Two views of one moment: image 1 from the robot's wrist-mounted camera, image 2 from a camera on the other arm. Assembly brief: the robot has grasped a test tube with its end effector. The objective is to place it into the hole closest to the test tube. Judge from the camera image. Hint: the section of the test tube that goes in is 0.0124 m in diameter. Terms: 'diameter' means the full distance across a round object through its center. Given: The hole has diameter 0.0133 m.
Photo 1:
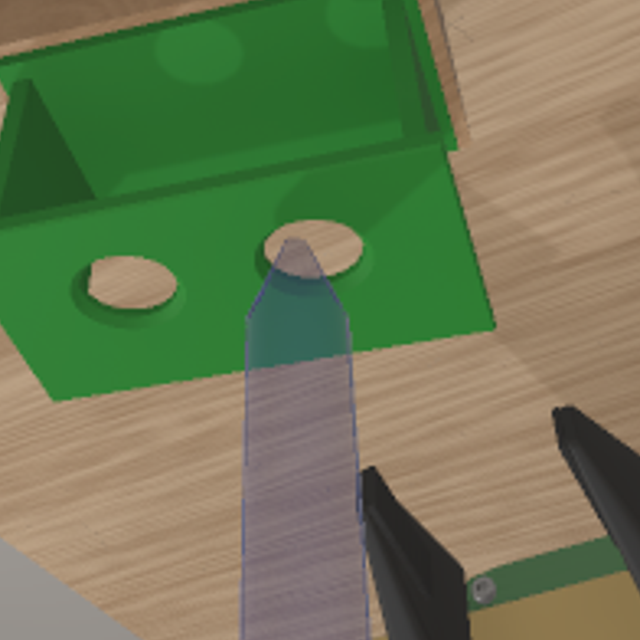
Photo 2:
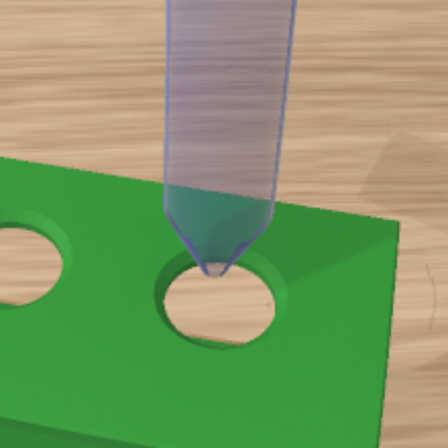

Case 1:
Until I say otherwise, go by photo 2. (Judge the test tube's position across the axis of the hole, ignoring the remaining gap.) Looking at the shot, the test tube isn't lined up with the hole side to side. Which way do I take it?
Right
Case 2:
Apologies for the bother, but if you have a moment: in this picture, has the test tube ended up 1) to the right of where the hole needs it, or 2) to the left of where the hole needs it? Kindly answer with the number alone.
2
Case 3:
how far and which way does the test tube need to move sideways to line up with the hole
1.2 mm right
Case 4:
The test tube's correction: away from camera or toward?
Toward the camera.
